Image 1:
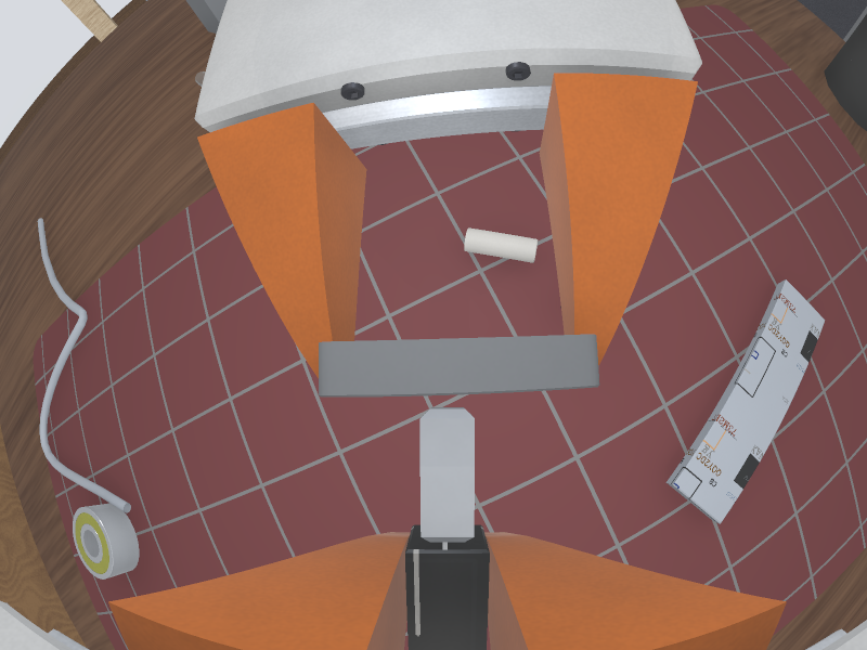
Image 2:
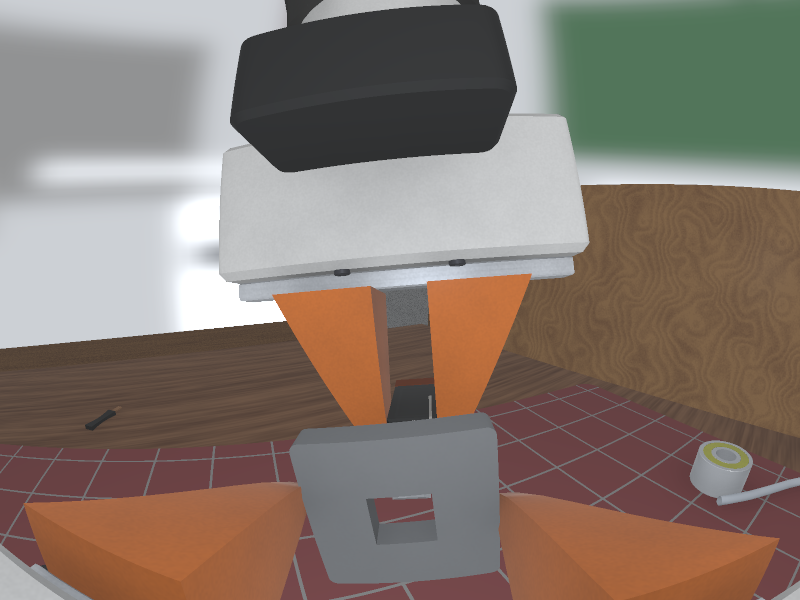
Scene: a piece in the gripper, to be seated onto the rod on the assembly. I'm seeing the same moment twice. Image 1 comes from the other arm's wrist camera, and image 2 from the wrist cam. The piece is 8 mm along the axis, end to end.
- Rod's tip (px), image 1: [447, 408]
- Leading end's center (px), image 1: [455, 394]
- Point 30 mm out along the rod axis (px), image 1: [447, 259]
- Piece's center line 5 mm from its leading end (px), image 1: [454, 369]
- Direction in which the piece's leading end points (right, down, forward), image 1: [0.03, 0.99, -0.16]
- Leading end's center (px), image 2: [403, 500]
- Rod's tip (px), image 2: [409, 487]
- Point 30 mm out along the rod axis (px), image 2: [402, 572]
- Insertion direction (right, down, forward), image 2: [0.04, -0.10, 0.99]
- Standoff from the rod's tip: 2.7 mm
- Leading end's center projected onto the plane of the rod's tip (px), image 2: [404, 494]
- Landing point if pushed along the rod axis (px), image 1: [455, 407]

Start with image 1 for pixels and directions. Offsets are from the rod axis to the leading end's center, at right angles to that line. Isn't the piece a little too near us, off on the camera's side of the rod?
No

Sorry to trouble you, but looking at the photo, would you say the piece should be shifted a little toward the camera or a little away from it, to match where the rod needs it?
toward

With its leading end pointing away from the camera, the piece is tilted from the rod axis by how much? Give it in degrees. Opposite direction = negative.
-1

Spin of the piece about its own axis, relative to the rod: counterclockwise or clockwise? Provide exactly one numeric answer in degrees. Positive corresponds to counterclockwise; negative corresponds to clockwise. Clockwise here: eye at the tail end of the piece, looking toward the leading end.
2

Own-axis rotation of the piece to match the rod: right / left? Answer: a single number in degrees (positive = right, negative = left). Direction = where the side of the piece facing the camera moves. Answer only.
-2

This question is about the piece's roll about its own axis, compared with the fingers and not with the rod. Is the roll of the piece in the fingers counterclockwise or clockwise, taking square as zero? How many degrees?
Counterclockwise, 10°

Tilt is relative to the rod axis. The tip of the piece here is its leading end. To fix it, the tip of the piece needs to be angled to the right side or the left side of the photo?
It needs to be angled to the left side.

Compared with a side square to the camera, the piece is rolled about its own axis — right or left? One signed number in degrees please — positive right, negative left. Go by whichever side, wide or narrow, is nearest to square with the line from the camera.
3

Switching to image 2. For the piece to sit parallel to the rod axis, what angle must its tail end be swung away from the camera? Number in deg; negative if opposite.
0
